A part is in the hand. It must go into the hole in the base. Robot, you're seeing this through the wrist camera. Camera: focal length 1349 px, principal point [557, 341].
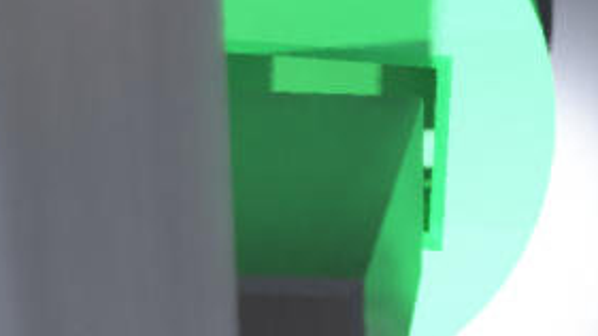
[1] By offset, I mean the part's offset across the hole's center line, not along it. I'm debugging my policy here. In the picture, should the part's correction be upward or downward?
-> Upward

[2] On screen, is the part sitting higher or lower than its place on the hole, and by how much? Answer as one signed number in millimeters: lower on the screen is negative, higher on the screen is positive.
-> -1 mm

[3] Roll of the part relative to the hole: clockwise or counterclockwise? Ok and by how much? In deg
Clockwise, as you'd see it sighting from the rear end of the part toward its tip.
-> counterclockwise, 2°
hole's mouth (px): [284, 144]
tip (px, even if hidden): [267, 178]
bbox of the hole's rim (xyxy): [132, 47, 437, 236]
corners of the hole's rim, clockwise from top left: [132, 47], [437, 70], [428, 236], [137, 216]
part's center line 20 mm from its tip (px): [238, 218]
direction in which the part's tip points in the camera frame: [-0.04, -0.34, 0.94]
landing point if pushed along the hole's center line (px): [284, 153]
